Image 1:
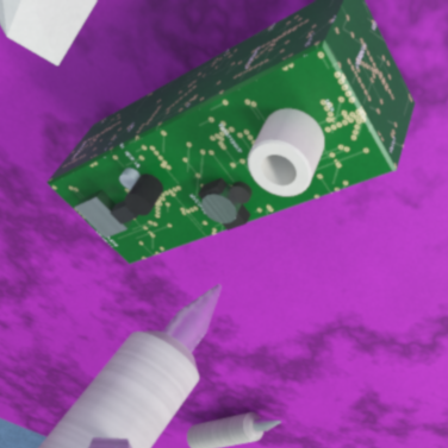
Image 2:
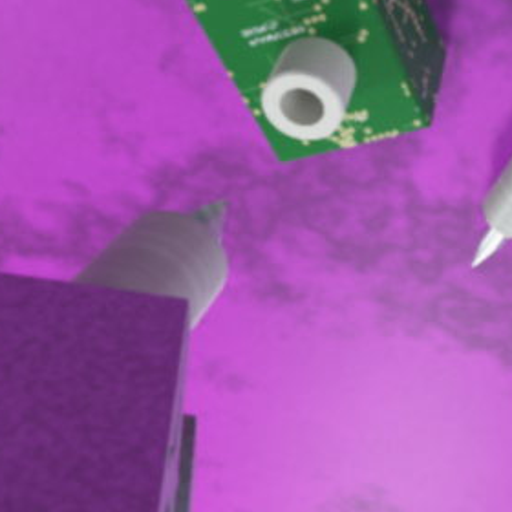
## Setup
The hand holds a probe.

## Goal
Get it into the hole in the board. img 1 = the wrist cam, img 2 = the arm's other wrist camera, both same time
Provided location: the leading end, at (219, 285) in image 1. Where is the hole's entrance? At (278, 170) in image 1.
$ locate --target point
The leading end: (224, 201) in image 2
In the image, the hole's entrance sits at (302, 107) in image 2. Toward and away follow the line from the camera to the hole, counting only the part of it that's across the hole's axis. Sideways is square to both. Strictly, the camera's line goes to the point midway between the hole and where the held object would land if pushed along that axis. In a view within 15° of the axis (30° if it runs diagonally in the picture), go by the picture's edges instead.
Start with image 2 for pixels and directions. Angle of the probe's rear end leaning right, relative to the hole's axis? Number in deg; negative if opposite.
-8
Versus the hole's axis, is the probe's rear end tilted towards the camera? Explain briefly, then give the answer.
If it were straight, the probe would be seen about 43° from end-on
It's seen about 32° from end-on
Its rear end leans 43 - 32 = 11° towards the camera, so its leading end points away from the camera
Answer: Yes
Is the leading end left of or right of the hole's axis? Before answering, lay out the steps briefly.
Leading end at (224, 201), hole at (302, 107)
Gap along the axis ≈ 25.7 mm
Pushed straight in, it lands at (278, 87)
Its miss has a component of 29.3 px left
Scale that way ≈ 7.32 px/mm
Offset = 29.3 / 7.32 = 4.0 mm
Answer: Left
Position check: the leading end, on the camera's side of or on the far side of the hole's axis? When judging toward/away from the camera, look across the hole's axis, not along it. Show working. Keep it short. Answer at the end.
Image 2: leading end at (224, 201), hole at (302, 107)
Image 1: leading end at (219, 285), hole at (278, 170)
Let g be the gap along the axis, d the offset away from image 2's camera, and s the offset to the right in image 2
s ≈ -4.0 mm
In image 2 it looks 13.9 mm out along the axis: 0.59 g + 0.81 d + 0.02 s = 13.9
In image 1 it looks 19.8 mm out along the axis: 0.65 g - 0.12 d - 0.75 s = 19.8
Solving: g = 25.6 mm, d = -1.4 mm
Answer: Camera's side
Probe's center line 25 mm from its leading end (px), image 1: (122, 413)
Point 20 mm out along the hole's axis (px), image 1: (243, 247)
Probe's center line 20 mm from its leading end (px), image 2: (152, 283)
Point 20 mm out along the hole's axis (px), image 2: (265, 193)
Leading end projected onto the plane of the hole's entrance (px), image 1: (267, 184)
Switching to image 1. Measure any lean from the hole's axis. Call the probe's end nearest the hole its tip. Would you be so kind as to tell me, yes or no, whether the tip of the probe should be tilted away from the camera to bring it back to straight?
Yes
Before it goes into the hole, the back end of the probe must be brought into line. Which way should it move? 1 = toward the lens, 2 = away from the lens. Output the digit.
1
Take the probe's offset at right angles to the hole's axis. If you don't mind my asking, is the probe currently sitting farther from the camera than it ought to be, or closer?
farther
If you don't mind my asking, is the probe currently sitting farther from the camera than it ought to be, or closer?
farther
